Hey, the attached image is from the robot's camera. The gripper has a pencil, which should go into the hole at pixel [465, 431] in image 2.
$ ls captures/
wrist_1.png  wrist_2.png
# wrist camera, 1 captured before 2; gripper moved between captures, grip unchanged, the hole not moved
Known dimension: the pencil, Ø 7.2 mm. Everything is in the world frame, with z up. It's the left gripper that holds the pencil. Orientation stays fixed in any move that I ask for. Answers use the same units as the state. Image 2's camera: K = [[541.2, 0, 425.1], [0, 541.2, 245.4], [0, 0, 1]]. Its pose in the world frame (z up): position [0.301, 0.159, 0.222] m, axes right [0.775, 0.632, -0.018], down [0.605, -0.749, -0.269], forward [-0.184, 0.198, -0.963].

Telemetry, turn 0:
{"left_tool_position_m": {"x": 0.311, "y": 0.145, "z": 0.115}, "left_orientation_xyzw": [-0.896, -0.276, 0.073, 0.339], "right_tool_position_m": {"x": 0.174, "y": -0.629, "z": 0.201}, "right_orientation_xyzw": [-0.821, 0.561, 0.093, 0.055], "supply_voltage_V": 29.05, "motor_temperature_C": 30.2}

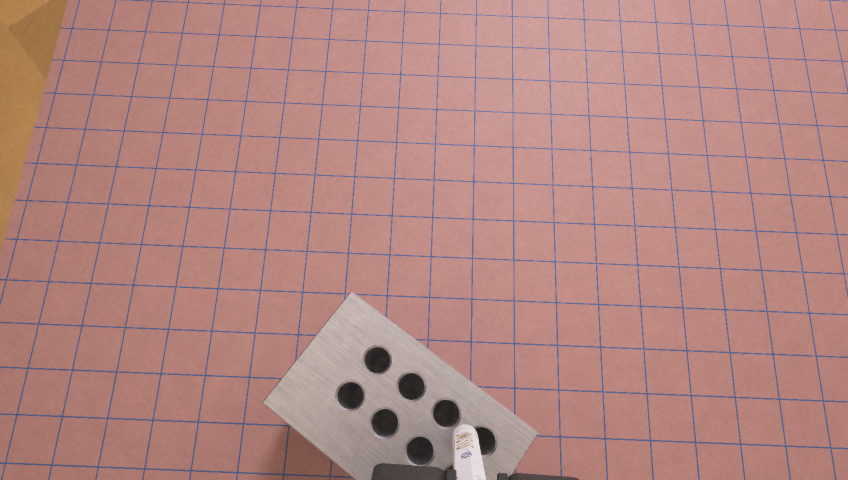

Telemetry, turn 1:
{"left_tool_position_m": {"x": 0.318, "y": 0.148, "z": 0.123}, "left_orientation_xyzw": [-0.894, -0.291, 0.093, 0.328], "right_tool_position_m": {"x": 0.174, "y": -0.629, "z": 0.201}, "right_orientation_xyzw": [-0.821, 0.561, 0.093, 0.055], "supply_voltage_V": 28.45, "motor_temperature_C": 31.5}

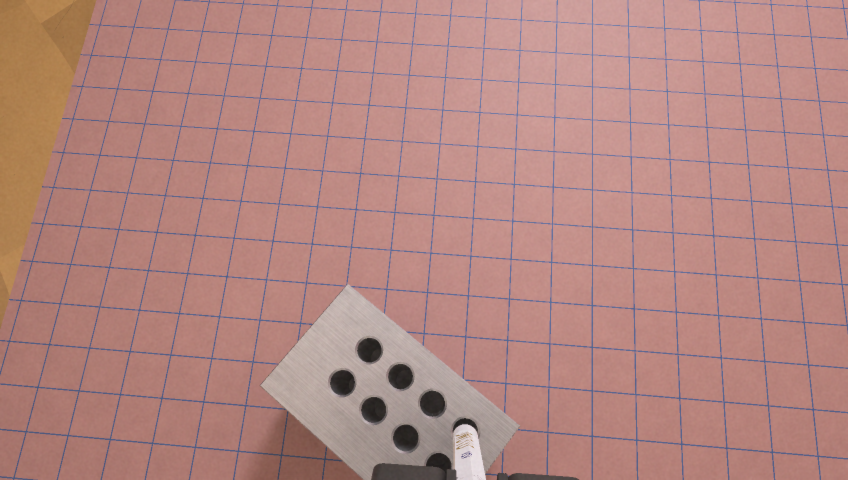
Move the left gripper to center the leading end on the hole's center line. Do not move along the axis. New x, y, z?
{"x": 0.318, "y": 0.149, "z": 0.123}
